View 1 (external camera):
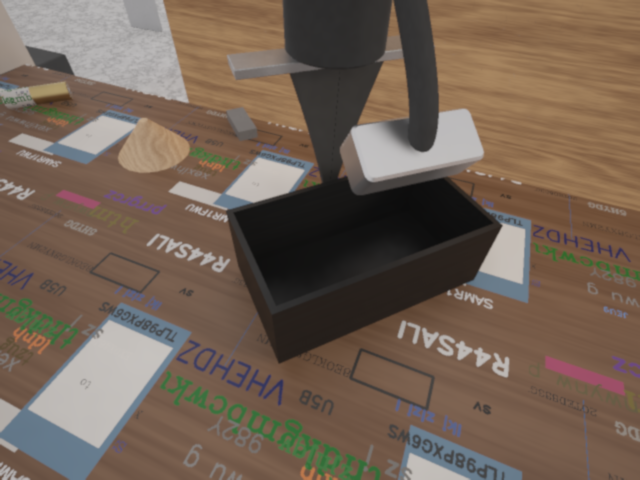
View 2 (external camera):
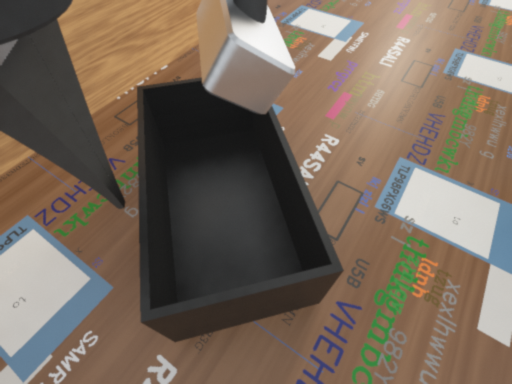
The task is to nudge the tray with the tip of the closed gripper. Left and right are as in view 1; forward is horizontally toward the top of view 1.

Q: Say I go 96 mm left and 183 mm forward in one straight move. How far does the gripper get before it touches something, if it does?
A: All the way
